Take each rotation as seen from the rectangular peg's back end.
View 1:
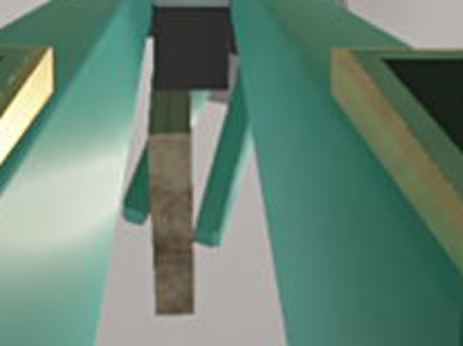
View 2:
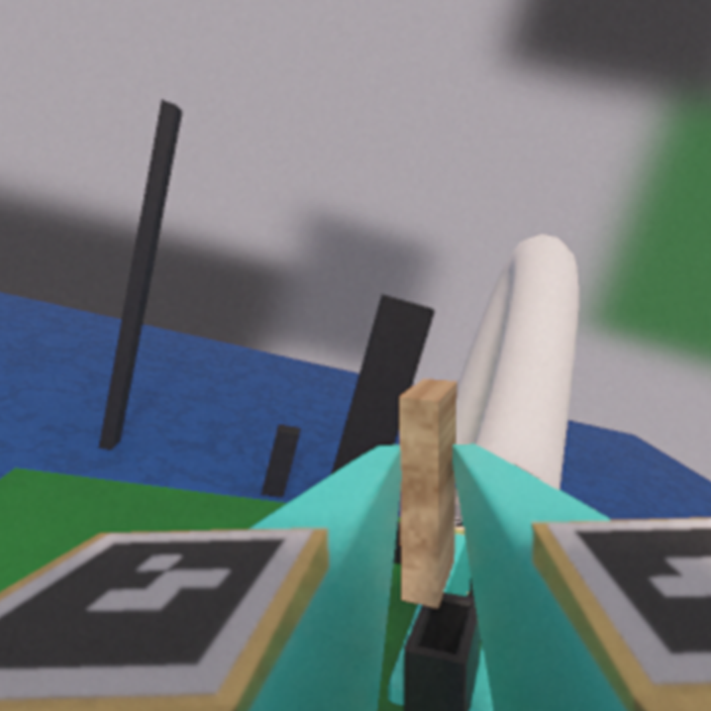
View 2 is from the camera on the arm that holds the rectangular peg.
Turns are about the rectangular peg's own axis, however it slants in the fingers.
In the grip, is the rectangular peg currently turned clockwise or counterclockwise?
Clockwise
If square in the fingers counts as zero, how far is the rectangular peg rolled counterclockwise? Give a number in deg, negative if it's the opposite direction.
-17
